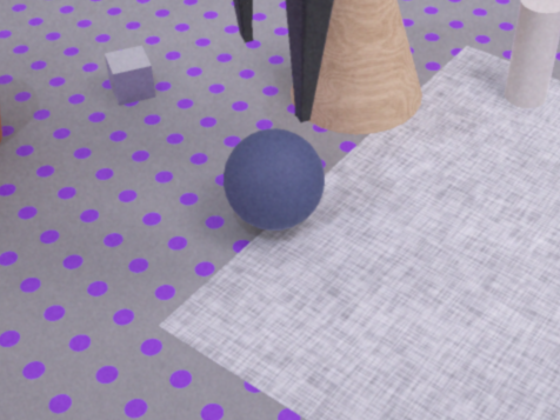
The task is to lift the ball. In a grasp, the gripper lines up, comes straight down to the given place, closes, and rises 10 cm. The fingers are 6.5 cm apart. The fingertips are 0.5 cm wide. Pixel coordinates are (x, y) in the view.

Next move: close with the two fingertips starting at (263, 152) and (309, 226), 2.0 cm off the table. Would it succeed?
Yes
